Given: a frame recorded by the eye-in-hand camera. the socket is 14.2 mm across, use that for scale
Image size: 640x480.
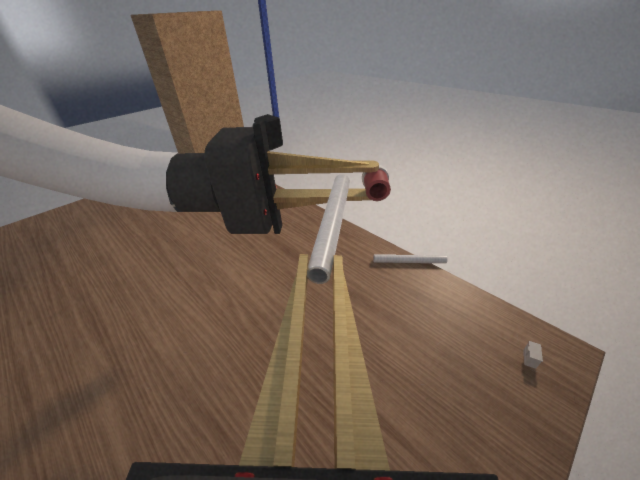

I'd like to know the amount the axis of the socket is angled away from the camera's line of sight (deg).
32

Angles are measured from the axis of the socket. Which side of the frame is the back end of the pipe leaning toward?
Left

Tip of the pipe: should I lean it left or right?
Left.

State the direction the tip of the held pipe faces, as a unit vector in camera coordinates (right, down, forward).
[0.17, -0.59, 0.79]

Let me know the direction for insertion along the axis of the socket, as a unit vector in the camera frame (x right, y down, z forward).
[0.02, -0.64, 0.77]

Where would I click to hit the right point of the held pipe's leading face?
(349, 180)

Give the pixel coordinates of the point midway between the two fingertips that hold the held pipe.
(320, 258)

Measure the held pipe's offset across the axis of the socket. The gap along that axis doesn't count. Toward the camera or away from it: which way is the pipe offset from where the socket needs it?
Toward

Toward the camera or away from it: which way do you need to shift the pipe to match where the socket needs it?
Away

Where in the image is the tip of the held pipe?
(342, 181)

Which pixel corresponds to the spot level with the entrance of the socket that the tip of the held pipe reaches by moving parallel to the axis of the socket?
(342, 179)

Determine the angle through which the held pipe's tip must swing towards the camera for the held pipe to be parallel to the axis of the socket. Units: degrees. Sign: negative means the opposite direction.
5

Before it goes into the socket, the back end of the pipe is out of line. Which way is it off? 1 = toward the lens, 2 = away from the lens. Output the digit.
1

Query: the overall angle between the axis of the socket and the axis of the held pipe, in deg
9
